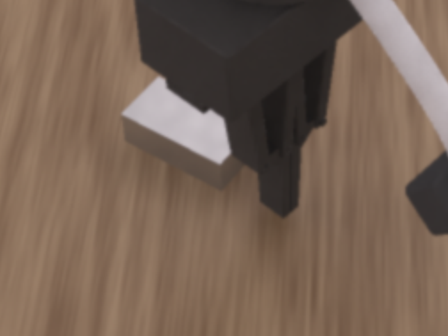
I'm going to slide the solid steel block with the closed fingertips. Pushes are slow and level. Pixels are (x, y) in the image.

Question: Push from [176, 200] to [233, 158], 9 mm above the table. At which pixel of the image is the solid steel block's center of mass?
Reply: [189, 132]

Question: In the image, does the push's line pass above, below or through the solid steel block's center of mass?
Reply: Below it

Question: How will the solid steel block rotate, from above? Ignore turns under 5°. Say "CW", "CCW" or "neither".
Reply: CCW
